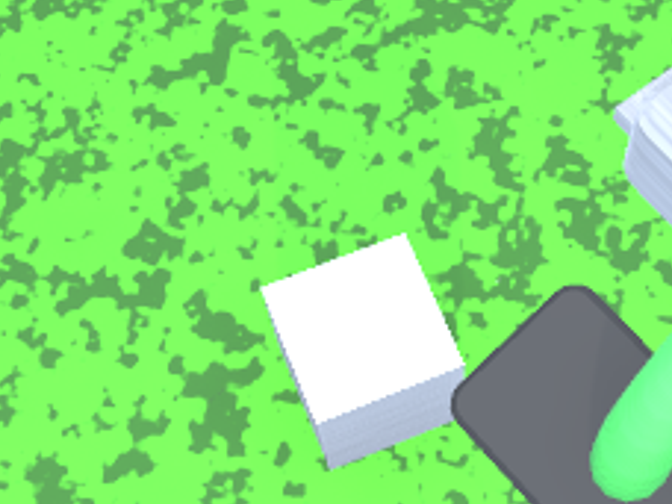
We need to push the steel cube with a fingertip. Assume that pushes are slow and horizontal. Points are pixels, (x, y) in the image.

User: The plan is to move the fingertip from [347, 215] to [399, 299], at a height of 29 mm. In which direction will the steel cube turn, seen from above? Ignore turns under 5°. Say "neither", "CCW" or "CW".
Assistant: CW
